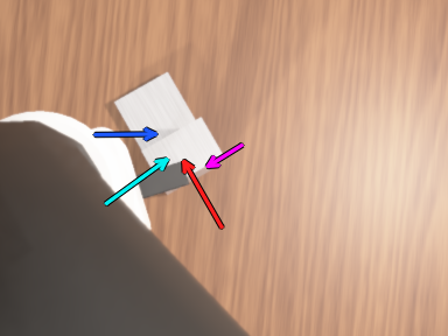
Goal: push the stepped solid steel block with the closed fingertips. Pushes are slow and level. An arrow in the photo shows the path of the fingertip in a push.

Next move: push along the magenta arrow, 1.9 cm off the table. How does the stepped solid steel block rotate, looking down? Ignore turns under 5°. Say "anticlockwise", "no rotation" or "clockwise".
clockwise
